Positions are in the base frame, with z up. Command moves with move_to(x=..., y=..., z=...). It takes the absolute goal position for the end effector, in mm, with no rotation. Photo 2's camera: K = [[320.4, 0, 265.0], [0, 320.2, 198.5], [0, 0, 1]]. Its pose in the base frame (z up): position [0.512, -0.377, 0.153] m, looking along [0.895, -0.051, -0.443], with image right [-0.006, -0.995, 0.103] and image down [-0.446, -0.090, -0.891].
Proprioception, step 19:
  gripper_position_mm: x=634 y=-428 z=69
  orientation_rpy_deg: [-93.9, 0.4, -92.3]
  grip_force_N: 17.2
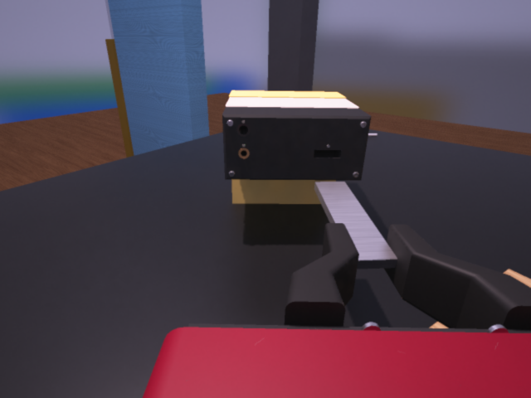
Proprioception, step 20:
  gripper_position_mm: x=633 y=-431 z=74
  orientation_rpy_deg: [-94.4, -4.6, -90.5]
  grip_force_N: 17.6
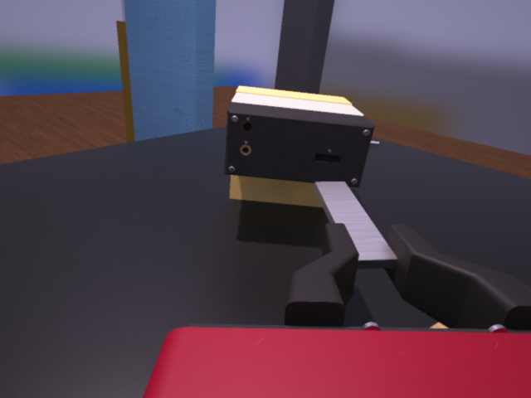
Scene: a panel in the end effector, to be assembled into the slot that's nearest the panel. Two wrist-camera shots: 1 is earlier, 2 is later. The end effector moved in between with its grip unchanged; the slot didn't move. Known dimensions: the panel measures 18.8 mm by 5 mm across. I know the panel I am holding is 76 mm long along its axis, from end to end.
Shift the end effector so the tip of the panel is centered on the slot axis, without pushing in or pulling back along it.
move_to(x=633, y=-436, z=78)

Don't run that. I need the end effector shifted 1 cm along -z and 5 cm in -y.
move_to(x=633, y=-481, z=64)
